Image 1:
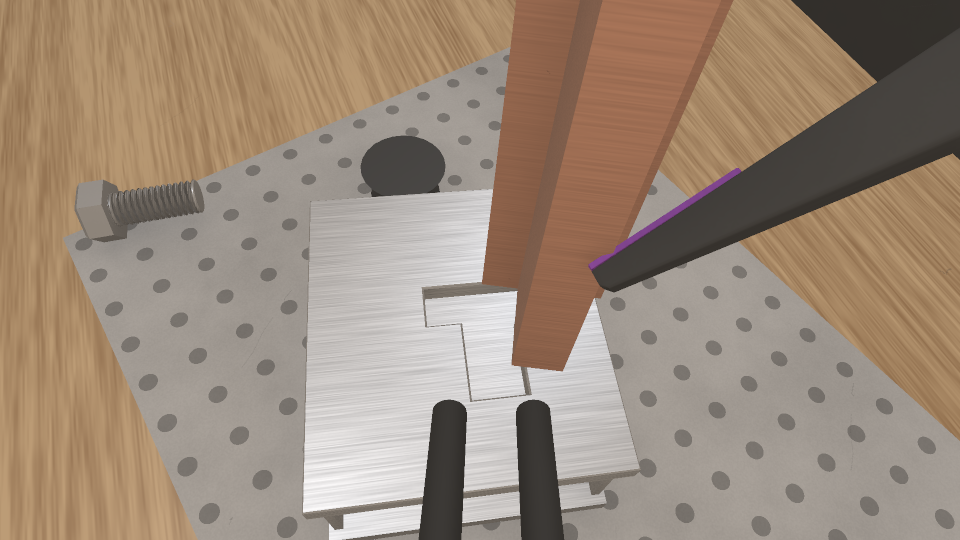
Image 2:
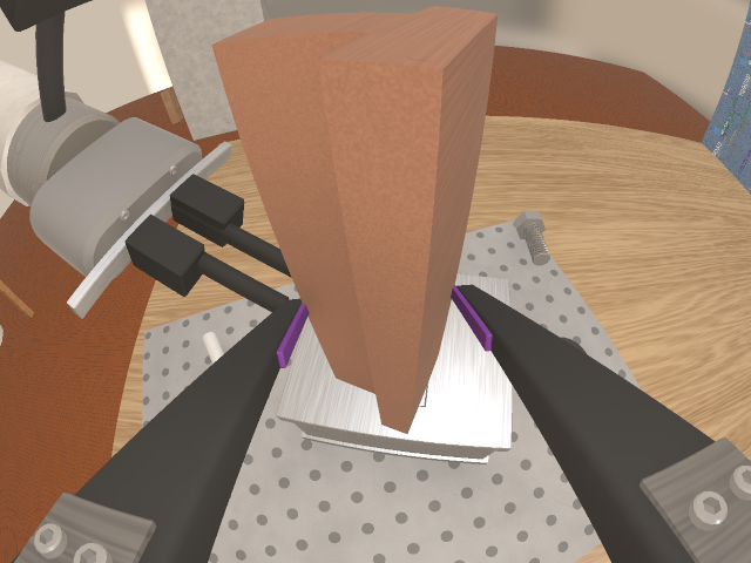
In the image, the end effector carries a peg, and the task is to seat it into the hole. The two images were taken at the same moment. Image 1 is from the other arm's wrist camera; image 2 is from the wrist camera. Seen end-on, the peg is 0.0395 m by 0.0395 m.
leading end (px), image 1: (540, 312)
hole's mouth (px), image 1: (491, 336)
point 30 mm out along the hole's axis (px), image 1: (498, 291)
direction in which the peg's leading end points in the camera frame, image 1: [-0.08, 0.55, 0.83]
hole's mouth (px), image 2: (387, 360)
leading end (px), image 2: (382, 378)
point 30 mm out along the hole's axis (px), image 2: (384, 331)
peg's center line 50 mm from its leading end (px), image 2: (376, 325)
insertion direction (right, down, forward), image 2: [0.05, 0.60, 0.80]
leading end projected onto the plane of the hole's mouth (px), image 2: (383, 388)
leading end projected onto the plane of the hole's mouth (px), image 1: (535, 330)

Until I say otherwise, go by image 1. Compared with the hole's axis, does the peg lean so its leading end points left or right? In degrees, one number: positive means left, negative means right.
1

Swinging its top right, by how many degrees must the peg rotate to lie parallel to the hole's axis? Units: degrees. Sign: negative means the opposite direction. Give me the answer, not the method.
-1

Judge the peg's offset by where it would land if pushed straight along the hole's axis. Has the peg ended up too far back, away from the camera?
Yes

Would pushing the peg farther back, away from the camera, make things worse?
Yes

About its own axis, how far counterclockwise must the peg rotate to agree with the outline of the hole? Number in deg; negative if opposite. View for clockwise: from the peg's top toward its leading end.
13

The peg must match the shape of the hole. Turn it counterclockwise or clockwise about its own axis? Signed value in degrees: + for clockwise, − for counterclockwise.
-13

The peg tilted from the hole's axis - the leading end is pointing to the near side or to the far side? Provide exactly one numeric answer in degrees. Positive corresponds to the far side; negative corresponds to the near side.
-1
